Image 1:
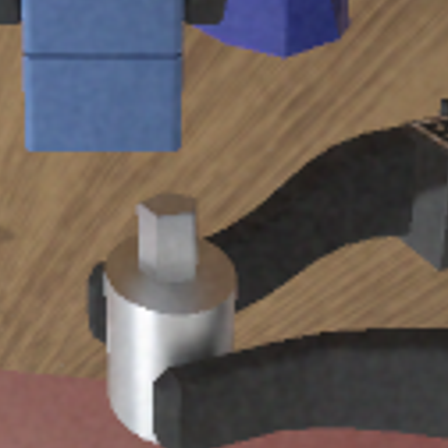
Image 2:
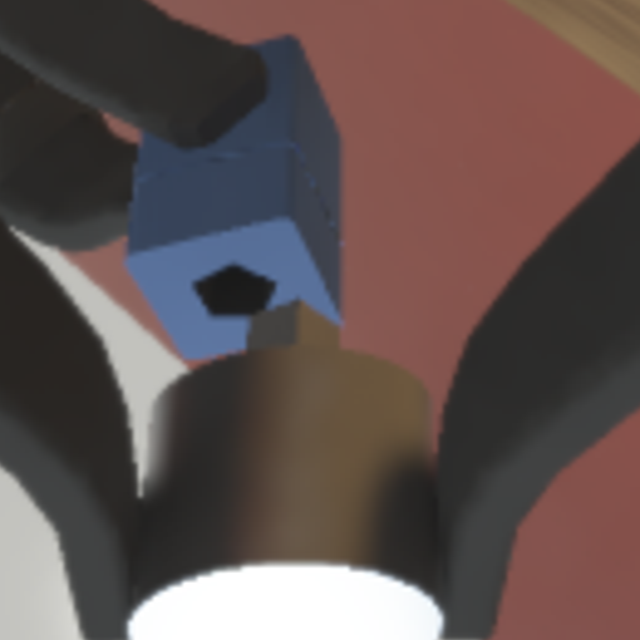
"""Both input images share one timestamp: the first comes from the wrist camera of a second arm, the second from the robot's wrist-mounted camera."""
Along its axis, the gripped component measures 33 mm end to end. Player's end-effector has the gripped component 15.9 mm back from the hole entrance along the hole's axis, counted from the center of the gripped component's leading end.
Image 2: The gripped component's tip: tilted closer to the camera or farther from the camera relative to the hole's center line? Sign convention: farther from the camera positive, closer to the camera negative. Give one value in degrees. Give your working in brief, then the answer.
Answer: If it were straight, the gripped component would be seen about 49° from end-on
It's seen about 47° from end-on
Its tail end leans 49 - 47 = 2° closer to the camera, so its tip points farther from the camera
So: 2

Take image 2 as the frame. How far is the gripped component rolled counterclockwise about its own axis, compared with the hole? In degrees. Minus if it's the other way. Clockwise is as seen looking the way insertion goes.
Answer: -9

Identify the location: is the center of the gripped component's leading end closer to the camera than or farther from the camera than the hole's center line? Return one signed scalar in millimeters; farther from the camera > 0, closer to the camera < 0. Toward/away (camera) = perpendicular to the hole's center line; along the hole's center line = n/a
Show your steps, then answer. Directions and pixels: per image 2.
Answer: Image 2: tip at [292, 329], hole at [235, 293]
Image 1: tip at [169, 204], hole at [103, 124]
Let g be the gap along the axis, d the offset away from image 2's camera, and s the offset to the right in image 2
s ≈ 5.9 mm
In image 2 it looks 3.2 mm out along the axis: 0.73 g + 0.68 d - 0.02 s = 3.2
In image 1 it looks 9.4 mm across the axis (right is positive): -0.93 d - 0.37 s = 9.4
Solving: g = 16.1 mm, d = -12.5 mm
So: -12.5
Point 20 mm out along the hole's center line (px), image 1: [103, 262]
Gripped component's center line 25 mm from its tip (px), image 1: [169, 350]
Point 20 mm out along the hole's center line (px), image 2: [227, 438]
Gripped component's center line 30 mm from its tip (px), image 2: [285, 594]
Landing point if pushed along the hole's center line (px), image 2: [295, 213]
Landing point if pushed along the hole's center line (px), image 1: [172, 98]

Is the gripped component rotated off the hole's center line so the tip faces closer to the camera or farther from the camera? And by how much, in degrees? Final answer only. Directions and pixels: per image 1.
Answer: Closer, 1°
